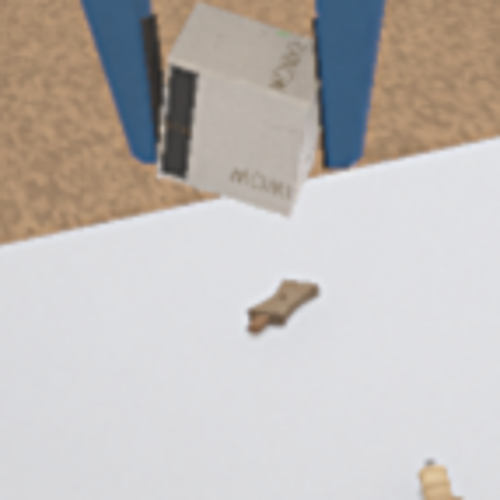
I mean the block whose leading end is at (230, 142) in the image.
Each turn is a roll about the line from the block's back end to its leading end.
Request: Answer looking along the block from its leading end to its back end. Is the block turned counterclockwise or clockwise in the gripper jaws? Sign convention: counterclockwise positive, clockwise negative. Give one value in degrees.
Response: -21
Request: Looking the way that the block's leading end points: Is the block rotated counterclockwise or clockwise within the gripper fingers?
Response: counterclockwise
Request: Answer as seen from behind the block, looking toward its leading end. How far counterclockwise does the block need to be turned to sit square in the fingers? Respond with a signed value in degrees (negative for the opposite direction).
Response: -21
